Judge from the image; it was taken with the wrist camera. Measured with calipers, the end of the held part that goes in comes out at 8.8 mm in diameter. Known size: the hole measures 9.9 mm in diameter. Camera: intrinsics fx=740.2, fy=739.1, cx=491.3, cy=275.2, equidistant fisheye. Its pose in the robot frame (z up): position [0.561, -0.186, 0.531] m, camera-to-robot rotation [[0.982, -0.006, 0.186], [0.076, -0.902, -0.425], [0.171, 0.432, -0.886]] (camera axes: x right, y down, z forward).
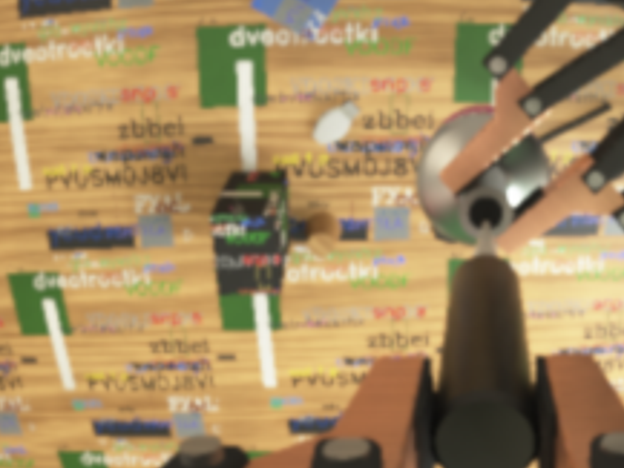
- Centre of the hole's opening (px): [485, 213]
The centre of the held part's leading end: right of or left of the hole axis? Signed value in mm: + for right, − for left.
0
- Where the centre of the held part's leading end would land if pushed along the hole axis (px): [485, 223]
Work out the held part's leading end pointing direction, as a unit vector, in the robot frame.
[0.17, -0.14, -0.98]
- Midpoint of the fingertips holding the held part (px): [484, 406]
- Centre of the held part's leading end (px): [485, 224]
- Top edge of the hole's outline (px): [485, 196]
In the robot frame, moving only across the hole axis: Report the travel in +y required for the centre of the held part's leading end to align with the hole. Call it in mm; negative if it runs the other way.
+3
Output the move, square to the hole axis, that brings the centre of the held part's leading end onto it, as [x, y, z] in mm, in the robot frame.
[-0.1, 2.7, -0.5]
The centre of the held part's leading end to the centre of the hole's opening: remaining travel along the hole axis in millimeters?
Hard to tell when looking along the axis: about 0 to 15 mm. A look from the side would help.
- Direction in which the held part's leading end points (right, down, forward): [-0.01, -0.30, 0.95]
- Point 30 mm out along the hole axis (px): [487, 236]
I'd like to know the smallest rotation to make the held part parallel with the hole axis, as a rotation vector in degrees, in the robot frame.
[-2, 1, 0]
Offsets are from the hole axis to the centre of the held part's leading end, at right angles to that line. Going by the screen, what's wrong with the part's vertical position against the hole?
It's low
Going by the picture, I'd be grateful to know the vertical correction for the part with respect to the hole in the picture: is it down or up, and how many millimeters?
Up, 3 mm
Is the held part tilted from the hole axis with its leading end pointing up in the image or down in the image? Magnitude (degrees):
2 degrees up
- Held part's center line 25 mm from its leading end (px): [485, 248]
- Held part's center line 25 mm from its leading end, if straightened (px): [487, 245]
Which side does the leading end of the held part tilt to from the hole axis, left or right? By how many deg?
1 degree right
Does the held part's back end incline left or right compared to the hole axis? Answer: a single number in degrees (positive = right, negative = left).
-1
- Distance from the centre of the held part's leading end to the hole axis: 3 mm
